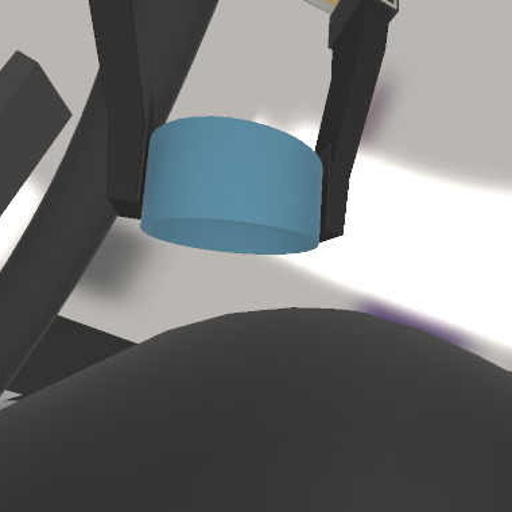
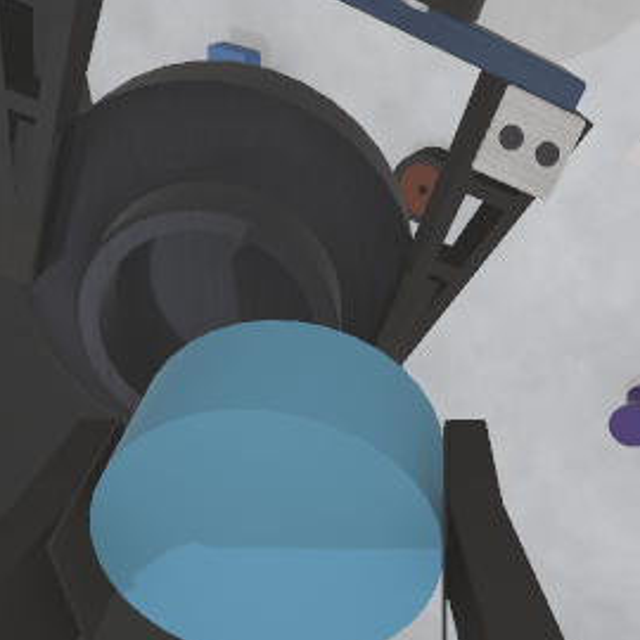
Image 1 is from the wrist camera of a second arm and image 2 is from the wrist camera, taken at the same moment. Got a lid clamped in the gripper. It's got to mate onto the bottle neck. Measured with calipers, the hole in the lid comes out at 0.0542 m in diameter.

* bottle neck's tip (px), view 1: [298, 317]
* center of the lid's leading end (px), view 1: [235, 241]
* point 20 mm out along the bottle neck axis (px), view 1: [298, 256]
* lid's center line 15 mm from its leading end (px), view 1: [238, 199]
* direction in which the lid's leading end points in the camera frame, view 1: [-0.05, 0.99, -0.10]
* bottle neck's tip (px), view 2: [209, 333]
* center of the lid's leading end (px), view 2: [294, 452]
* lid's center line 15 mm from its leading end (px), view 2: [282, 504]
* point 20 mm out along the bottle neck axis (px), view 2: [194, 379]
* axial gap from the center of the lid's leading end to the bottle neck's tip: 25.8 mm
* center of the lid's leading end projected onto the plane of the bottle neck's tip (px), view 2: [302, 387]
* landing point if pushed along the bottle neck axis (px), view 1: [236, 316]
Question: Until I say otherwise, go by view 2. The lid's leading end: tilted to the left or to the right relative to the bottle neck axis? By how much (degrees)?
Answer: right, 4°
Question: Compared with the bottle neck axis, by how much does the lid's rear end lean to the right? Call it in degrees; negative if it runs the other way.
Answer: -4
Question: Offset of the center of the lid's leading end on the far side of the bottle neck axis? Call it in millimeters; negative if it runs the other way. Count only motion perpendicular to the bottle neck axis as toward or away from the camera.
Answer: 7.8
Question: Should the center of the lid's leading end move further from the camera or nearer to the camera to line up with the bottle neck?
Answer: nearer
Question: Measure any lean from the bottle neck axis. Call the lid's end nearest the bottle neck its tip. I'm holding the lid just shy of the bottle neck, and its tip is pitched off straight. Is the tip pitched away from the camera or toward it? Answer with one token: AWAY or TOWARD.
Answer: TOWARD
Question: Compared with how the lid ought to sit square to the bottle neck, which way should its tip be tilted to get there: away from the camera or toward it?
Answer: Away from the camera
